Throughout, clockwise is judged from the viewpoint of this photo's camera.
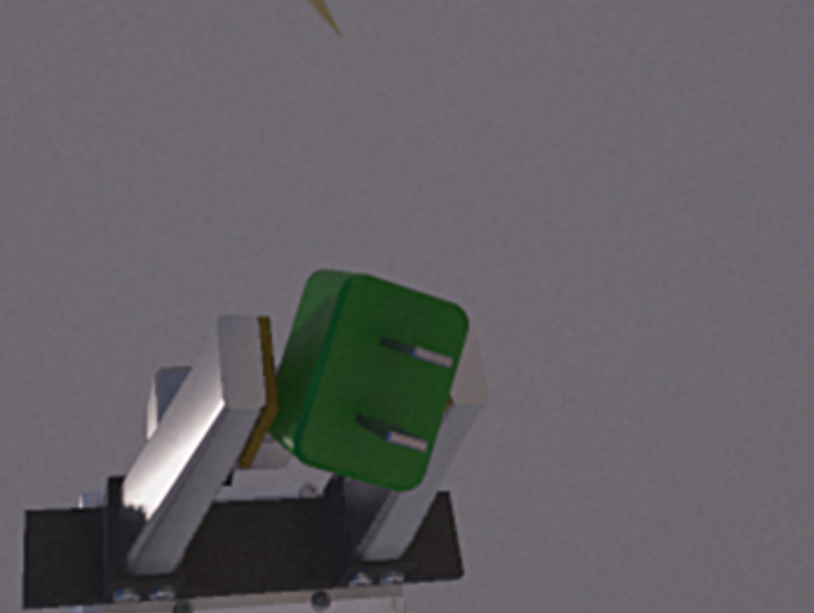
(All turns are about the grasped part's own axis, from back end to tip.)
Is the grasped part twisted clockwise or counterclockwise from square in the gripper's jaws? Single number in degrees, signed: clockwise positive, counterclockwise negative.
17
